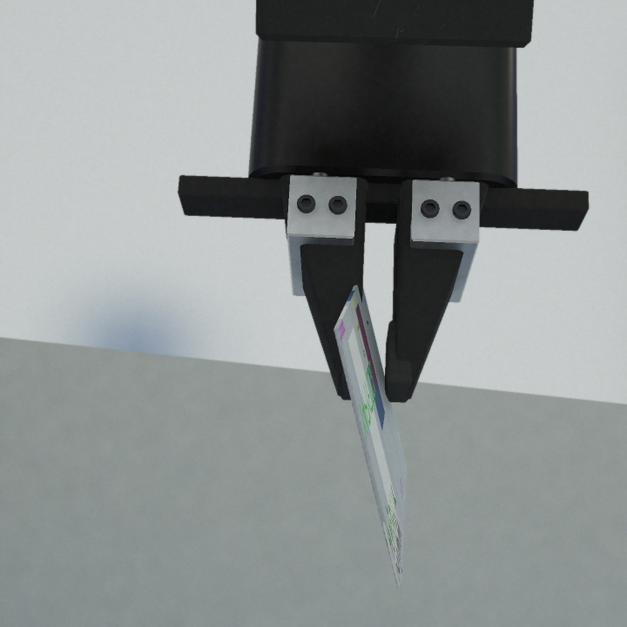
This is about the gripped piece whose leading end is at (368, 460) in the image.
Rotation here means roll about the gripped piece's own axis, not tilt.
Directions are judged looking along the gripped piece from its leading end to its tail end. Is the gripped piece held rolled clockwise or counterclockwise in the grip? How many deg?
16° counterclockwise
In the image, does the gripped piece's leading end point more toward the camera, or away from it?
toward
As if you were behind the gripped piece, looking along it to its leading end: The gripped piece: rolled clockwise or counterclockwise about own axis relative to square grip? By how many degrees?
16° clockwise
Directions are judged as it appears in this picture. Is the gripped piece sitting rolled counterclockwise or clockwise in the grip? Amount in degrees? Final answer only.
16° counterclockwise
